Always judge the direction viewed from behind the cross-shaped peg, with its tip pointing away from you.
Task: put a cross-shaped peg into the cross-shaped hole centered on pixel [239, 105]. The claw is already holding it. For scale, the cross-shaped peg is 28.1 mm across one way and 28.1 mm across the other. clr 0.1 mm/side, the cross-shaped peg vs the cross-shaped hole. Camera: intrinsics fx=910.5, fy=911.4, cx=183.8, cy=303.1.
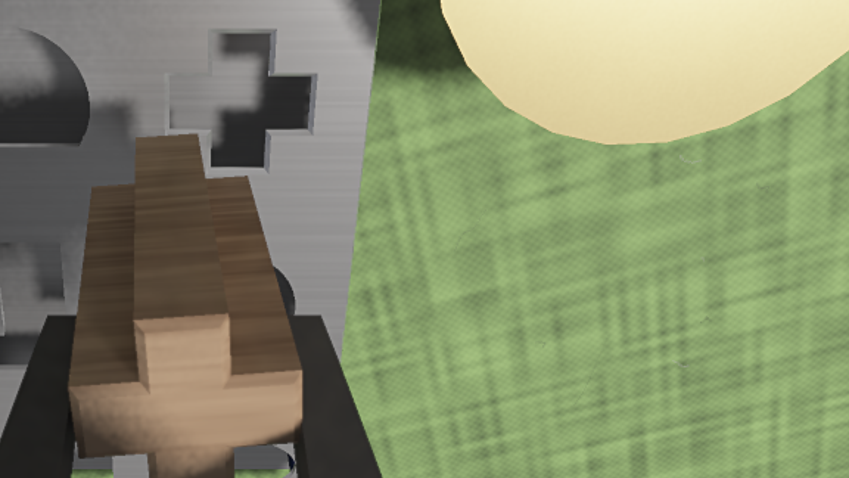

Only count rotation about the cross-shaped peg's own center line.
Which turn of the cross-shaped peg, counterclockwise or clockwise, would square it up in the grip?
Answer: Clockwise
